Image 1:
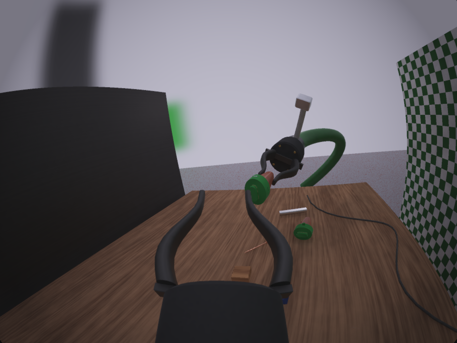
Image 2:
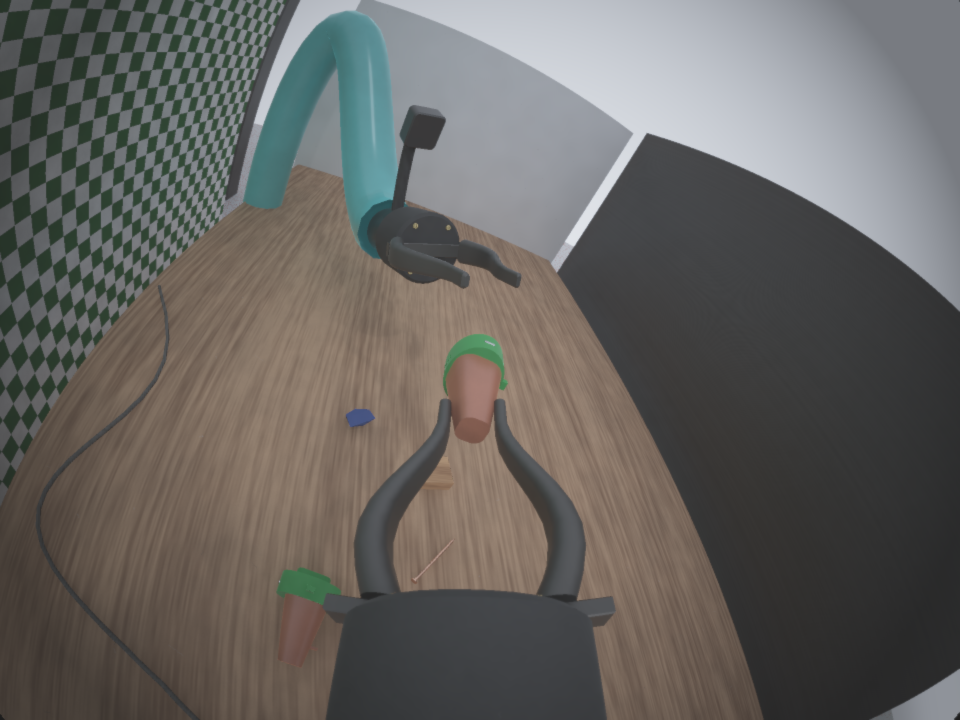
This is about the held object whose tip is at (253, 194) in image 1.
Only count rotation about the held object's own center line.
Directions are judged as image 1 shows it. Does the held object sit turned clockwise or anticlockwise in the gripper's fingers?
anticlockwise
